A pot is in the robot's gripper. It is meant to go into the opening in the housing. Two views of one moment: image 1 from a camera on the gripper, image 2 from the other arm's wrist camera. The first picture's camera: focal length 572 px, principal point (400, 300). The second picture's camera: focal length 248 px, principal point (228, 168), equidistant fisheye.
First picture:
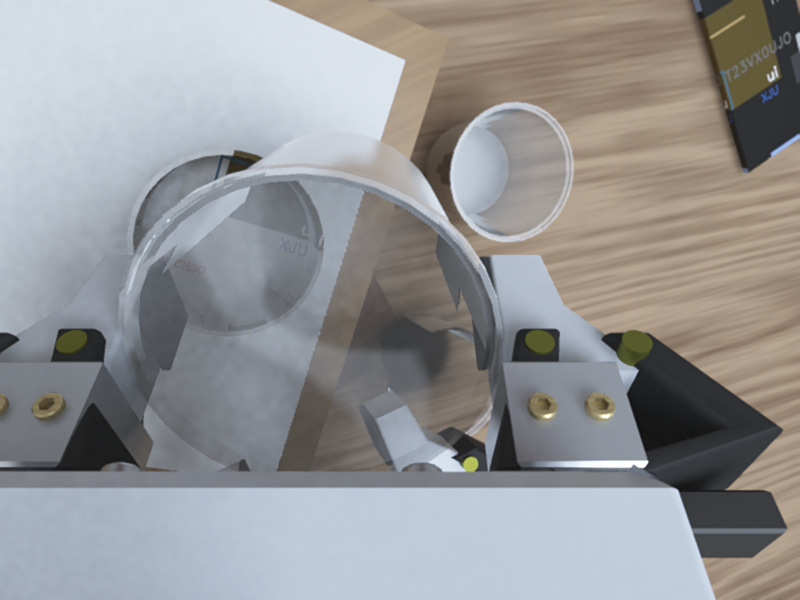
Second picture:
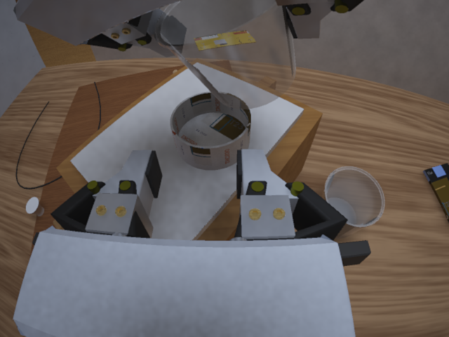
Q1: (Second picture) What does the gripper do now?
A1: Tilt the pot's rear end 20.8 degrees right and 9.2 degrees farther from the camera, pivoting on its leading end. Move the pot 26.9 mm left and 1.7 mm farther from the camera. Then guide it straight in.
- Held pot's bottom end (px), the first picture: (340, 233)
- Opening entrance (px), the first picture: (230, 246)
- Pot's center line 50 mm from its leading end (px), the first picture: (314, 348)
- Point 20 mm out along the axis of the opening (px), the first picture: (231, 258)
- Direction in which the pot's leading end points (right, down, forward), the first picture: [0.00, -0.49, 0.87]
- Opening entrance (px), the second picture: (210, 116)
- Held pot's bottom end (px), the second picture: (252, 74)
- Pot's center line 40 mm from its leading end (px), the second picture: (226, 18)
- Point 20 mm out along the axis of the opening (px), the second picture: (207, 93)
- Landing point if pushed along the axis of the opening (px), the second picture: (250, 117)
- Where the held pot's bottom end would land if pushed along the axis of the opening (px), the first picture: (317, 218)
